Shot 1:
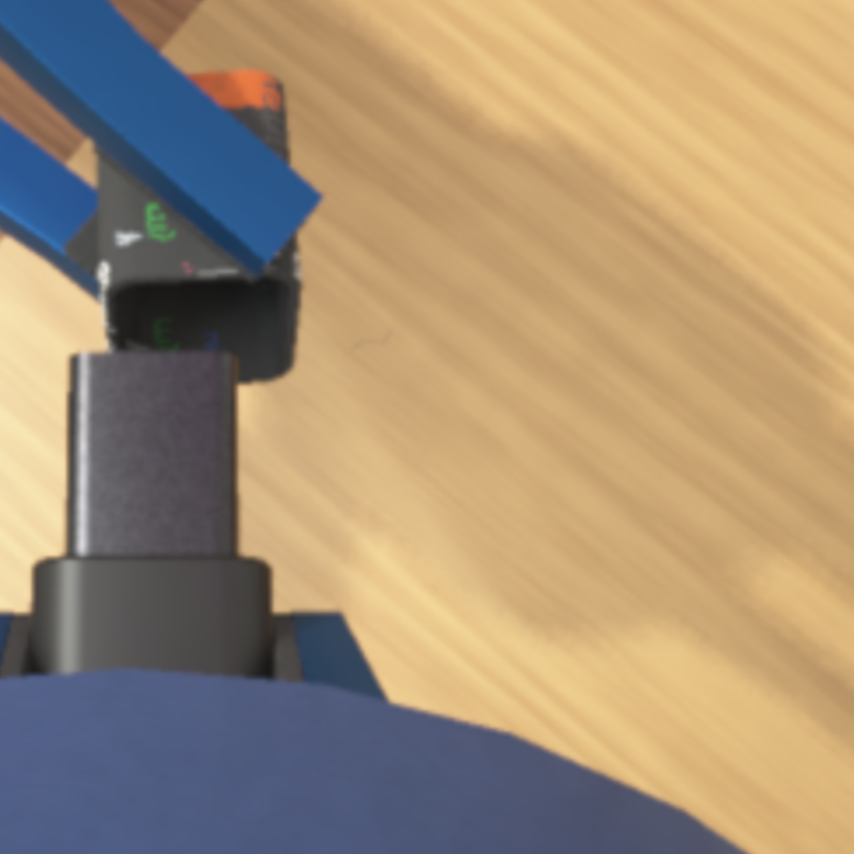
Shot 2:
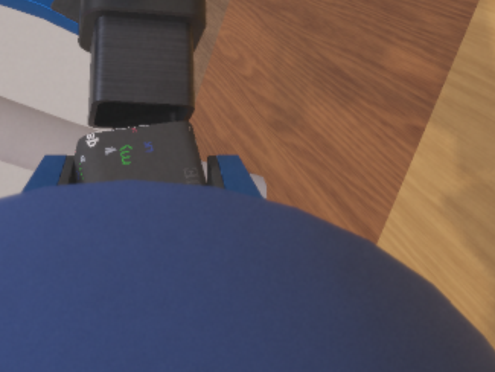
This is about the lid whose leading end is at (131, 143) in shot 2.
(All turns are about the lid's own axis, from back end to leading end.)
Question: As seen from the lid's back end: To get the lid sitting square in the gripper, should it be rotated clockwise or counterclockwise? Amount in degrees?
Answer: 10° counterclockwise
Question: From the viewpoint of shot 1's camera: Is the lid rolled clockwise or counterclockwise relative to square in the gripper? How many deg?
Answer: 10° counterclockwise
